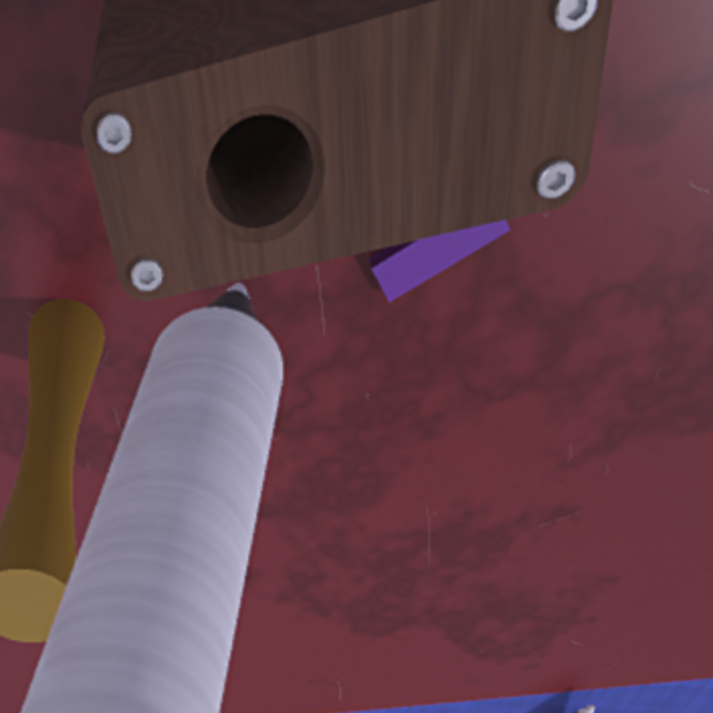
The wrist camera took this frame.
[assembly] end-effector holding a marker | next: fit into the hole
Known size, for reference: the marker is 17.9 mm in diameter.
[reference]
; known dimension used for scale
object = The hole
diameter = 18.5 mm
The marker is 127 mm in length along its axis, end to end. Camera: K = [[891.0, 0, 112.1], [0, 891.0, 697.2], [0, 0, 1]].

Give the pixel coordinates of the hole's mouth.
(259, 178)
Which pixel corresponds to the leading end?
(238, 288)
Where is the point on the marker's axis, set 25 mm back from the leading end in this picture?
(213, 379)
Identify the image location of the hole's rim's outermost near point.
(254, 119)
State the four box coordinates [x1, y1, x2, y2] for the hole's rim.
[206, 118, 313, 232]
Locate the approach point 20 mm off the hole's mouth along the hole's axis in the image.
(266, 231)
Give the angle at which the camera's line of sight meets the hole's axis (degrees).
22.1°
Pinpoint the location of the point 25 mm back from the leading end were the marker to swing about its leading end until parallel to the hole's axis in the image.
(246, 382)
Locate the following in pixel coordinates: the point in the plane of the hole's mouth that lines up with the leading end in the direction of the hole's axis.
(230, 186)
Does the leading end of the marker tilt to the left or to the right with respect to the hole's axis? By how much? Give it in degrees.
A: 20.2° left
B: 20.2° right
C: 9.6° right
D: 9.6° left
C
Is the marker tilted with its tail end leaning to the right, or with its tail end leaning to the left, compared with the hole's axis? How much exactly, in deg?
left, 9.6°
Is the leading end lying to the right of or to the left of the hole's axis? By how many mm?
left, 5.0 mm
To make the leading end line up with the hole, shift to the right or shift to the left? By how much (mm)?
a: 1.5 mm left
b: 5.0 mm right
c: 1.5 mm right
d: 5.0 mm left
b
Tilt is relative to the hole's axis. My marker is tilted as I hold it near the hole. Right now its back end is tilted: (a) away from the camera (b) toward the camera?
b
